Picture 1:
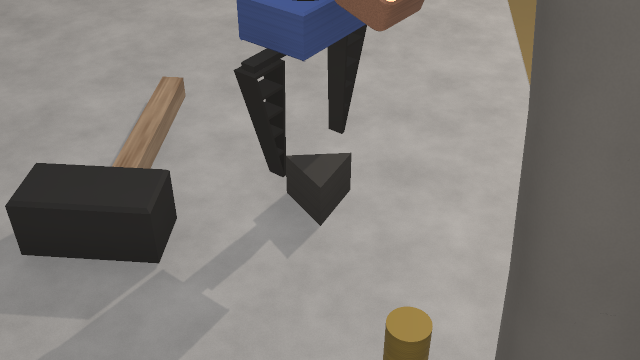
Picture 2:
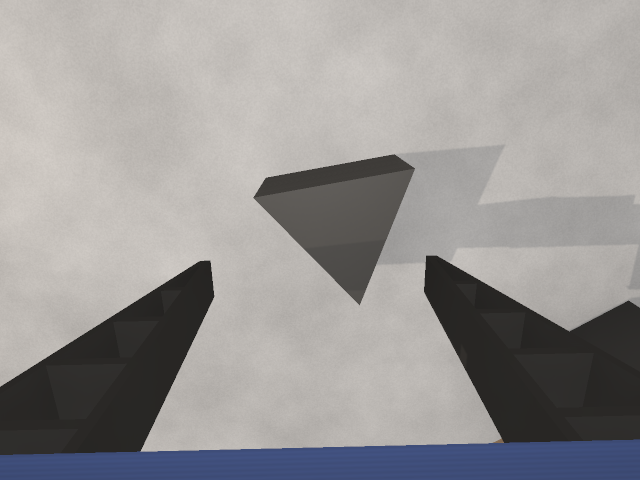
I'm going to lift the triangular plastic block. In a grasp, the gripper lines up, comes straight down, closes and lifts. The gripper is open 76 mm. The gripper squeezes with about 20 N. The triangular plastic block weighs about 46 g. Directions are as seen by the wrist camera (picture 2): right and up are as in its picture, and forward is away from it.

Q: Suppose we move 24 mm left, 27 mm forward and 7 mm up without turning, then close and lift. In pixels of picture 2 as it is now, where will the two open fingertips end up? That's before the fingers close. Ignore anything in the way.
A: [171, 255] and [352, 251]

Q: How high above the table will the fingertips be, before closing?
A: 13 mm

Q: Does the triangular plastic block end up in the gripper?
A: No

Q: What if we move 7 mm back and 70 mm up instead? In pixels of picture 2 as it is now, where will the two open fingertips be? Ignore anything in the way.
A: [208, 75] and [431, 70]

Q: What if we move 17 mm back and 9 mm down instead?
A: [199, 311] and [438, 306]

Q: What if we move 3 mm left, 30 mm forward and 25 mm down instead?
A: [224, 329] and [401, 325]

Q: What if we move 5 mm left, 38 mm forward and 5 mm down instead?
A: [222, 281] and [393, 277]

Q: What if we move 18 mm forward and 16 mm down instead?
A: [224, 314] and [413, 310]

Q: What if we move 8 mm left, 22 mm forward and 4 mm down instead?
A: [205, 284] and [391, 279]
